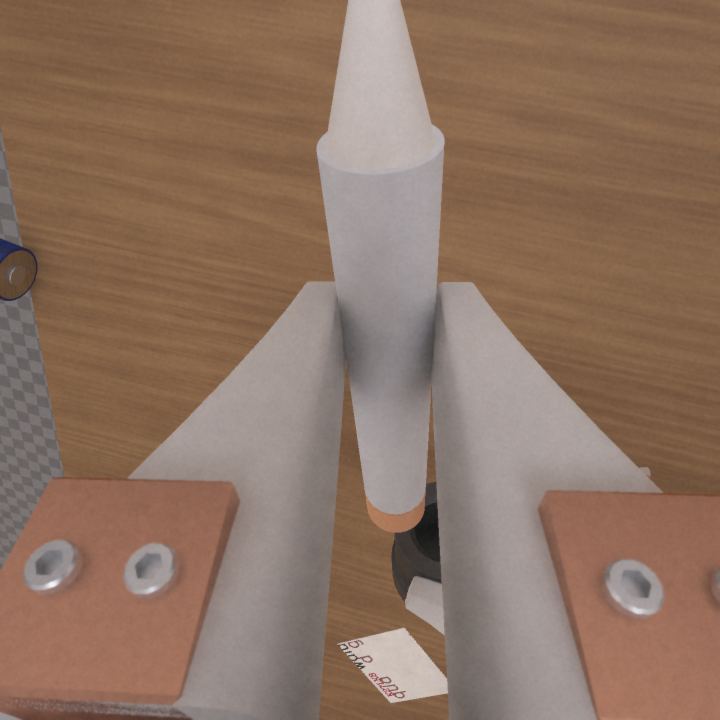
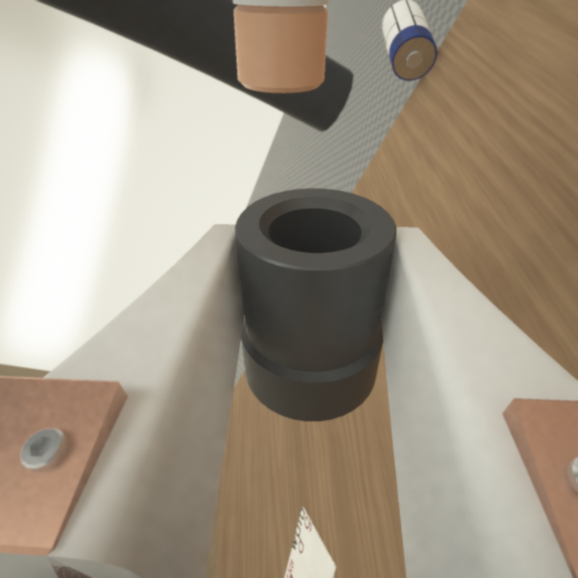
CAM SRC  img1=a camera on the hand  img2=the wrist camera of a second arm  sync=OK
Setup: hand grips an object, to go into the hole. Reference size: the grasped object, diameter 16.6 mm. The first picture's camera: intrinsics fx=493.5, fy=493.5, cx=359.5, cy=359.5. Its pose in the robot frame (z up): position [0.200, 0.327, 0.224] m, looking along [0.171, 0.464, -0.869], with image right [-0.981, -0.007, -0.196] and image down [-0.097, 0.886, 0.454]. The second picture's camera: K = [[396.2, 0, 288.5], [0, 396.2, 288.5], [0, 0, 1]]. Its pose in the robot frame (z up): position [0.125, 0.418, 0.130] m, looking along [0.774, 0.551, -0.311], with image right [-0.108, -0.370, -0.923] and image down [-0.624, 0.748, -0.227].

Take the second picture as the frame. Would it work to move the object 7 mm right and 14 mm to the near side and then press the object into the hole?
Yes. It's already straight, so go ahead.
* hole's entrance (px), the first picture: [444, 527]
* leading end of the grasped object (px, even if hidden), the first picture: [395, 506]
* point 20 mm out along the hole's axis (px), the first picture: [448, 501]
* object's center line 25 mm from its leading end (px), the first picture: [393, 462]
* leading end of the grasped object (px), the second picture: [281, 84]
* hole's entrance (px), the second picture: [315, 221]
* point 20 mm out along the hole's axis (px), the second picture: [318, 118]
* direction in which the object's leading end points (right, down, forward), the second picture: [-0.01, 0.79, 0.62]
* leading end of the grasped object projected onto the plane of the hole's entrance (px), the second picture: [283, 191]
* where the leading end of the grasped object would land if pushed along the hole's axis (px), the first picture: [396, 535]
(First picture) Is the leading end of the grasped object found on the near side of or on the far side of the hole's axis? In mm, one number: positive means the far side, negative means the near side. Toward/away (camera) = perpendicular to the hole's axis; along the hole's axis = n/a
-4
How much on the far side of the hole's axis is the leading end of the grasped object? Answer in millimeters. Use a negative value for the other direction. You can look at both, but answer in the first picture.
-4
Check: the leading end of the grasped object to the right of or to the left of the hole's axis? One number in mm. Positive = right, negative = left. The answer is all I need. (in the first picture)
-15
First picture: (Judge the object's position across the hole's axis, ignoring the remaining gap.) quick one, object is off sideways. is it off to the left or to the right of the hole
to the left
